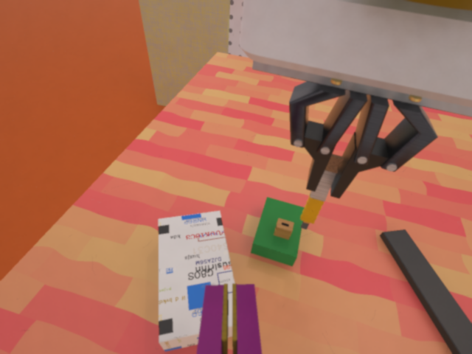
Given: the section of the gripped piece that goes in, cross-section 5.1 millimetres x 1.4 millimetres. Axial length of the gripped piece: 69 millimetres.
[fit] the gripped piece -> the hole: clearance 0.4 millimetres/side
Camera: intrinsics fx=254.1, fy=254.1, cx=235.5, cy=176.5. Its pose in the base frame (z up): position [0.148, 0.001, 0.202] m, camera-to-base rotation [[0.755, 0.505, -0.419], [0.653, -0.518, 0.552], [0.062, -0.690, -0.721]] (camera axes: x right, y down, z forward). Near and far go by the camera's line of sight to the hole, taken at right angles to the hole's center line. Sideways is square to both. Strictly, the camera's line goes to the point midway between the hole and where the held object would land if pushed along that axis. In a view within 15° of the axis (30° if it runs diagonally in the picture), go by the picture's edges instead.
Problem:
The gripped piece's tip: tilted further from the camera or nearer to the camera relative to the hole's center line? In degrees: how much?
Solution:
8 degrees nearer

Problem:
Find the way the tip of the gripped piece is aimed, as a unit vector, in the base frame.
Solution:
[0.04, -0.13, -0.99]

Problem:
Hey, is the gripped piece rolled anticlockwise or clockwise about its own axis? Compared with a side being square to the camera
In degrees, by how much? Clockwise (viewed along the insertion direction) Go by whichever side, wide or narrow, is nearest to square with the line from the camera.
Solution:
Hard to tell from this view: probably between 2 degrees clockwise and 44 degrees anticlockwise. A closer look or another angle would help.

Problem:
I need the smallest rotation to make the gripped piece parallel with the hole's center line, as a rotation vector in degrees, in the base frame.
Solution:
[8, 2, 0]

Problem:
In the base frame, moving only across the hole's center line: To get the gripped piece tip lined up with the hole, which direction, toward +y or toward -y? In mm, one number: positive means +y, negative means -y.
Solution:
-5.2

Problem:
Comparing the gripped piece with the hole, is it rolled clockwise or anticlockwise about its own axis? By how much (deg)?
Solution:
Unclear from this view: probably between 9 degrees clockwise and 37 degrees anticlockwise. I'd look again from closer, or from another side.

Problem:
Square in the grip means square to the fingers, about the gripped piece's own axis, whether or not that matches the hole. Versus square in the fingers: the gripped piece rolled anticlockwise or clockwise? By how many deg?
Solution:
Can't tell exactly from this view: probably between 19 degrees clockwise and 27 degrees anticlockwise. A closer look or another angle would help.
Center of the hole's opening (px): (285, 224)
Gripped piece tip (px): (303, 228)
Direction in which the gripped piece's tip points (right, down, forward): [-0.12, 0.77, 0.62]
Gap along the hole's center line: 2.9 mm
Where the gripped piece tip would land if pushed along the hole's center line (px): (302, 230)
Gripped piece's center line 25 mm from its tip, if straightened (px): (312, 209)
